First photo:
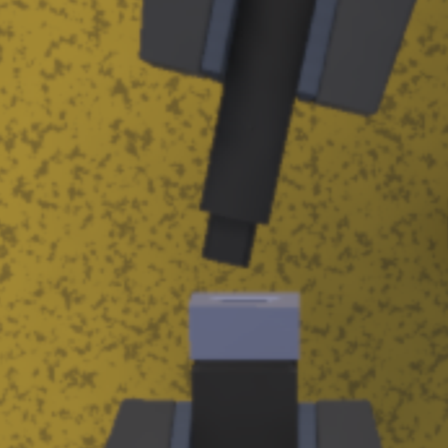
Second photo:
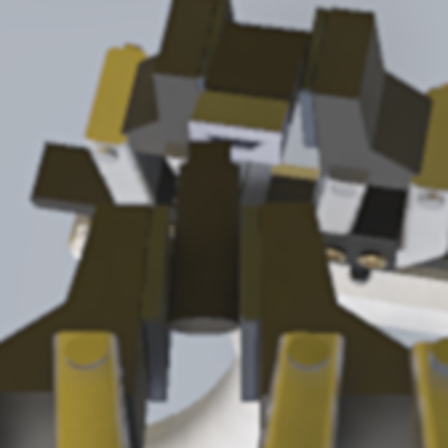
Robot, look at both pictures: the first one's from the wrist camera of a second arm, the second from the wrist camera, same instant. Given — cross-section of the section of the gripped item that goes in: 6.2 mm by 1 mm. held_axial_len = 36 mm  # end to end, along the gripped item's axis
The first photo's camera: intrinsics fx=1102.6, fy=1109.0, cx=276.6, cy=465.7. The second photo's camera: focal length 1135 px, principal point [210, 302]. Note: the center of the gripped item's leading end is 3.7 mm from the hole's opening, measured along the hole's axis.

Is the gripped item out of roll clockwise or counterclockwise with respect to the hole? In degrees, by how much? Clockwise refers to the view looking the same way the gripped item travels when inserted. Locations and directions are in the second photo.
0°
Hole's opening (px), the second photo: [235, 143]
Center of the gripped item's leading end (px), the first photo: [224, 263]

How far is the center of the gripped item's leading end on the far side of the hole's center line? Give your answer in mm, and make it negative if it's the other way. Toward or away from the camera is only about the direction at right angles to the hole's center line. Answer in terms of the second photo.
-2.7
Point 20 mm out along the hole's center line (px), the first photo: [242, 131]
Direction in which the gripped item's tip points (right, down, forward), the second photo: [0.03, -0.71, 0.70]
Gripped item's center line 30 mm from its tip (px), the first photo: [275, 11]
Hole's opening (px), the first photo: [244, 299]
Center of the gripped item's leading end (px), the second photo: [210, 141]
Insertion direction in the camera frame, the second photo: [0.23, -0.78, 0.58]

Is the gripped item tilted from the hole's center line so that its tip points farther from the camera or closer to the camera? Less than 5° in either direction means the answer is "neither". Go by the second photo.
Farther

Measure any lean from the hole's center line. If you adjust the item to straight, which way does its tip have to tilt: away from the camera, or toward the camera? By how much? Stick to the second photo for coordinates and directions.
Toward the camera, 11 degrees
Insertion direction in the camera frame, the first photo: [0.00, 0.91, 0.41]

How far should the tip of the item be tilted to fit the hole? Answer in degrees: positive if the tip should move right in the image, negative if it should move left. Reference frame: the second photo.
+10°

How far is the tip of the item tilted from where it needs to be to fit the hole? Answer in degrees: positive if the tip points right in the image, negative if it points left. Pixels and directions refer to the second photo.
-10°
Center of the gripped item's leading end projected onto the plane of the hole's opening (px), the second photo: [216, 124]
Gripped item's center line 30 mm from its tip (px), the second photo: [204, 290]
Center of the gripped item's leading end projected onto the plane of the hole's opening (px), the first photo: [225, 292]
